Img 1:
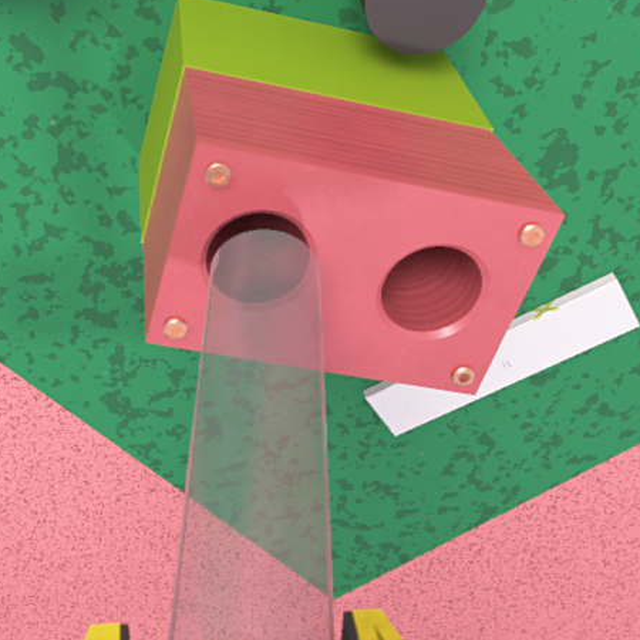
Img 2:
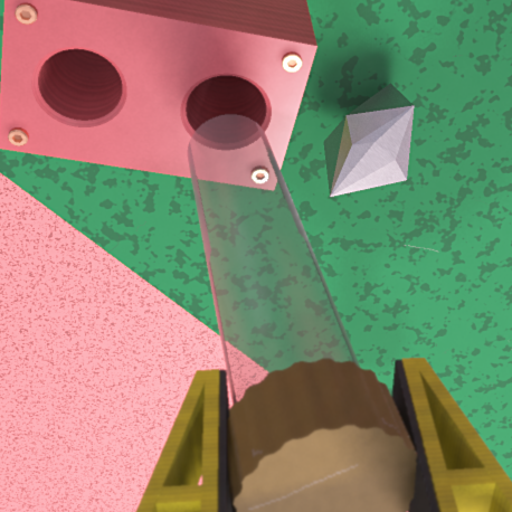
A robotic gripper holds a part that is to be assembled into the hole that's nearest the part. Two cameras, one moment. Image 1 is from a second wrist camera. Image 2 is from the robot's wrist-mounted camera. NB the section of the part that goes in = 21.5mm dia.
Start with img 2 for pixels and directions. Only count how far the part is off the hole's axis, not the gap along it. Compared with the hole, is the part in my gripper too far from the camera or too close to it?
It's too far from the camera.
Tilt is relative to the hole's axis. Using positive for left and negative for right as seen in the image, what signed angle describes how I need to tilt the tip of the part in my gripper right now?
-8°
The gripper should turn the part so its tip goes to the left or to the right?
So the tip goes to the right.
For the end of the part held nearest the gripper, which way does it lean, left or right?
right
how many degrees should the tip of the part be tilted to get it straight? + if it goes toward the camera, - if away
+7°
